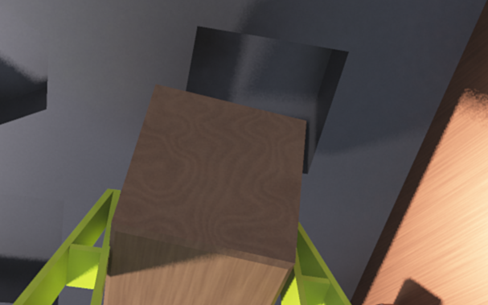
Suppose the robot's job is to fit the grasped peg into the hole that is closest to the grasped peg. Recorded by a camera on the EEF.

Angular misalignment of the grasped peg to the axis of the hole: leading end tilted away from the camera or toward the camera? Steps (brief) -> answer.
Leading end at [218, 151]
30 mm back along its center line: [201, 233]
If it were straight, that would be at [223, 218]
The difference has a component of 14.8 px away from the camera
At about 2.96 px/mm, that's 14.8 / 2.96 = 5.0 mm
Its back end leans asin(5.0 / 30) = 10° that way, so its leading end points toward the camera
So: Toward
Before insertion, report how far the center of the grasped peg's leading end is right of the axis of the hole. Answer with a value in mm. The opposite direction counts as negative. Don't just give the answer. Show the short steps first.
Leading end at [218, 151], hole at [257, 106]
Gap along the axis ≈ 18.2 mm
Pushed straight in, it lands at [215, 118]
Its miss has a component of 43.1 px left
Scale that way ≈ 3.21 px/mm
Offset = 43.1 / 3.21 = 13.4 mm
So: -13.4
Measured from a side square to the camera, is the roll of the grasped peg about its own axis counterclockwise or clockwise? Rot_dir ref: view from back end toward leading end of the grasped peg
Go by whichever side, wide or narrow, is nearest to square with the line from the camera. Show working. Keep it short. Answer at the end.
Across its leading end, its midline runs from [152, 135] to [282, 166]
Square to the camera, that would run from [152, 137] to [283, 164]
So it's rolled about 3° clockwise
So: Clockwise
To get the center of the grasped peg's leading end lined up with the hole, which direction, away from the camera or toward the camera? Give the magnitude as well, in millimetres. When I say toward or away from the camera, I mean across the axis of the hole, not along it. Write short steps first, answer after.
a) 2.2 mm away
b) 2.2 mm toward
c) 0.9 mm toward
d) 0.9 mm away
Leading end at [218, 151], hole at [257, 106]
Gap along the axis ≈ 18.2 mm
Pushed straight in, it lands at [215, 118]
Its miss has a component of 6.2 px away from the camera
Scale that way ≈ 2.78 px/mm
Offset = 6.2 / 2.78 = 2.2 mm
So: b
